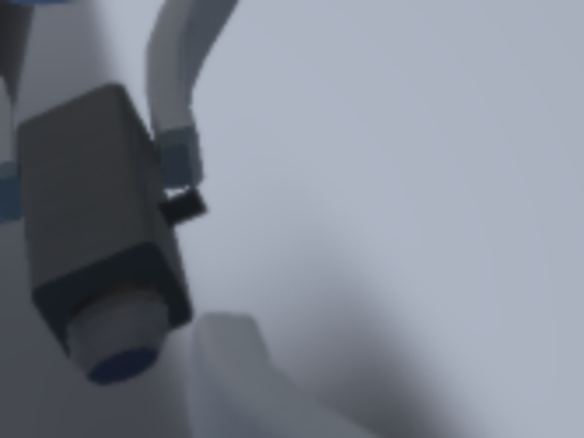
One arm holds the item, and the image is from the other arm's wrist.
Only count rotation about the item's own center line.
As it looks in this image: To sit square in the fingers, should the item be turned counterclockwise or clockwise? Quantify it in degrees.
15° clockwise
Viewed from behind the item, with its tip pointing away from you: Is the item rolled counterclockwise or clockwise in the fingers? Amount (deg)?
15° clockwise
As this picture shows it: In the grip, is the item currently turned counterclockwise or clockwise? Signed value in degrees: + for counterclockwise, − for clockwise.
+15
